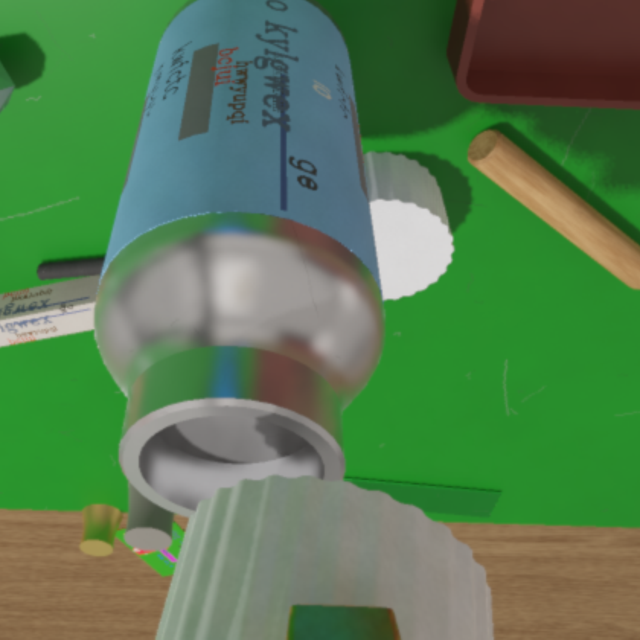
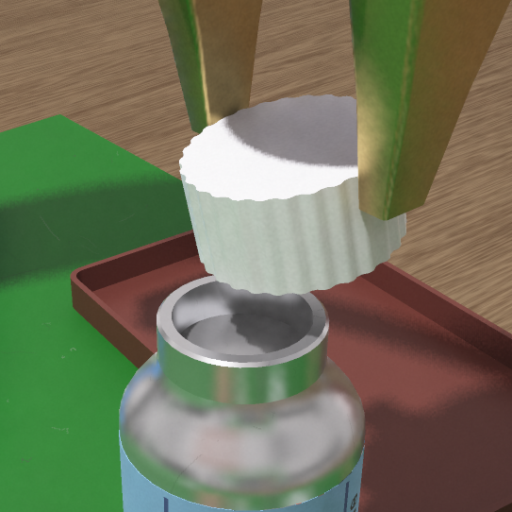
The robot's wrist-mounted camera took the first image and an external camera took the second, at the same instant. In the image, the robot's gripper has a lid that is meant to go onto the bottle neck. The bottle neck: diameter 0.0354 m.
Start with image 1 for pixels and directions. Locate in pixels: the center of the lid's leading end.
[331, 570]

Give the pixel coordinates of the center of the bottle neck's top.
[231, 470]

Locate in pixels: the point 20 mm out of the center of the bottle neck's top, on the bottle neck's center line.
[223, 615]

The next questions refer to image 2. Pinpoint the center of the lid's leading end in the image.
[300, 235]

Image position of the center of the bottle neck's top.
[241, 314]

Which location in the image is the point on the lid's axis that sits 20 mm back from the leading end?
[285, 149]

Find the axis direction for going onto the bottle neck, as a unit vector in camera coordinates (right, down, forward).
[0.08, 0.85, 0.53]

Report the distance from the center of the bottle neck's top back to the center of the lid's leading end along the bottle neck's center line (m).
0.0138 m

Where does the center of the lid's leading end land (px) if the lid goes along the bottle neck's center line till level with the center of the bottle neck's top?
[297, 292]

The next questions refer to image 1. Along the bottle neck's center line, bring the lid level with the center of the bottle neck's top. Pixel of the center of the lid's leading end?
[326, 474]

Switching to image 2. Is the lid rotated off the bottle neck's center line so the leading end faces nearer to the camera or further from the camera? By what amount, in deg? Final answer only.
further, 3.5°

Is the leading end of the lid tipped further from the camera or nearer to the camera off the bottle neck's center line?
further

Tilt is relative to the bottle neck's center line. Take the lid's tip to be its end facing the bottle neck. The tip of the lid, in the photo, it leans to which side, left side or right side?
right

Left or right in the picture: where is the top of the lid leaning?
Left

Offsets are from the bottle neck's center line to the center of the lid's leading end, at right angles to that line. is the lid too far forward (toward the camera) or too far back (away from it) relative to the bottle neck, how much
too far back, 9.6 mm

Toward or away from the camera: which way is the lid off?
Away from the camera
